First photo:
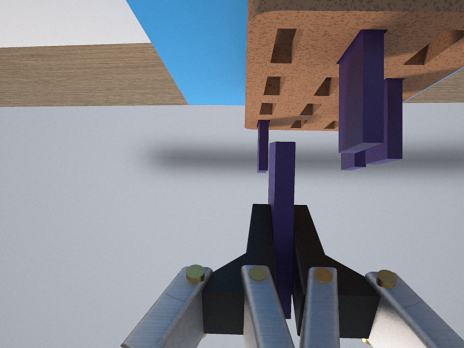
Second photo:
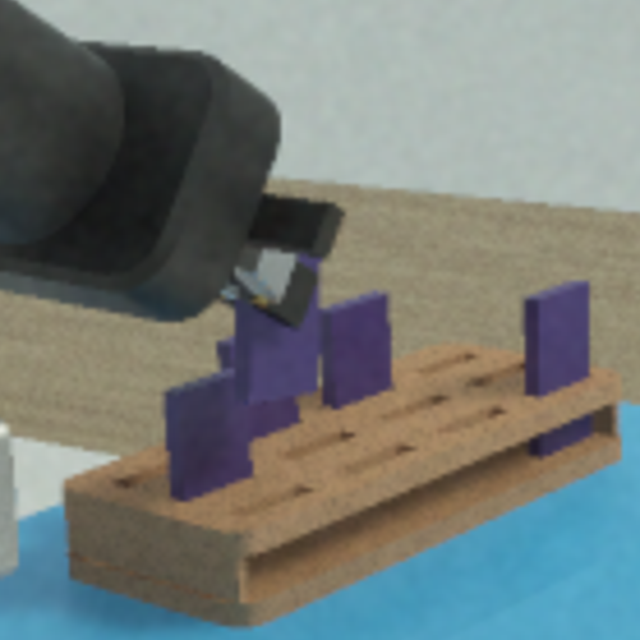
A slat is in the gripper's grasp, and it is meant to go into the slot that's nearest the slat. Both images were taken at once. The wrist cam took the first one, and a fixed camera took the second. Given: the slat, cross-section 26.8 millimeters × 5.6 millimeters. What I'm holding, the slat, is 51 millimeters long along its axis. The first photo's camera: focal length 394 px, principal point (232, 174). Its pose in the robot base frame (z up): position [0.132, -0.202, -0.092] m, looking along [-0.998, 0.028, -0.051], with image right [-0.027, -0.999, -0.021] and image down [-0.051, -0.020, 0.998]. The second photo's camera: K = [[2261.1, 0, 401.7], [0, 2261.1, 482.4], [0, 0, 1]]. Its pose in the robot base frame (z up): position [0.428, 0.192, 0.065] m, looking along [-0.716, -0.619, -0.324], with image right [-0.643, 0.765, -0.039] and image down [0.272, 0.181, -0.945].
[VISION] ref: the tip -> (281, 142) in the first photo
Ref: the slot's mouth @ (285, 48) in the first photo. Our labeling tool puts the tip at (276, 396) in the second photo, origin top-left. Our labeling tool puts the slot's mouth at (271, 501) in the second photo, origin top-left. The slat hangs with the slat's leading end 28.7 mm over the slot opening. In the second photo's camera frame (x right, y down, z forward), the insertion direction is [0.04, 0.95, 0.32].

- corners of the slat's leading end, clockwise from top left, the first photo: (269, 143), (275, 141), (295, 141), (285, 143)
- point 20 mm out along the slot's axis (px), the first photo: (284, 112)
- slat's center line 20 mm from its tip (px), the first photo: (279, 205)
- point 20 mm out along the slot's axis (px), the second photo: (267, 431)
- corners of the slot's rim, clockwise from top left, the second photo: (224, 513), (296, 484), (316, 489), (244, 518)
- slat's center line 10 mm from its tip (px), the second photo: (277, 360)
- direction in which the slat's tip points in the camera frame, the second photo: [-0.03, 0.97, 0.24]
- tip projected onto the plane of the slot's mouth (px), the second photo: (282, 497)
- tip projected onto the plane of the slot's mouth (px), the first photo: (282, 52)

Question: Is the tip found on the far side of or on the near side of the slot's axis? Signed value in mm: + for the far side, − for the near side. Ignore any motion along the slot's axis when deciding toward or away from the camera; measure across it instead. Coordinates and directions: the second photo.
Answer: 3

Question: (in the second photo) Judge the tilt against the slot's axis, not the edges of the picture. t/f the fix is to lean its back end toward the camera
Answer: true

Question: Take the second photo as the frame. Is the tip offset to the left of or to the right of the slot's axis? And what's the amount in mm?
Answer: 3 mm right

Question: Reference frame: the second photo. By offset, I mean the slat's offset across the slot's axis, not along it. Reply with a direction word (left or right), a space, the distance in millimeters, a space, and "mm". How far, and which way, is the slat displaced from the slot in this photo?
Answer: right 3 mm

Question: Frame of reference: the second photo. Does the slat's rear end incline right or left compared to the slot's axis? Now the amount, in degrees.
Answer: 4 degrees right

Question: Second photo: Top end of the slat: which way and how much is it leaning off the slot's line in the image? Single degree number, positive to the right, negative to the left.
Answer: 4°
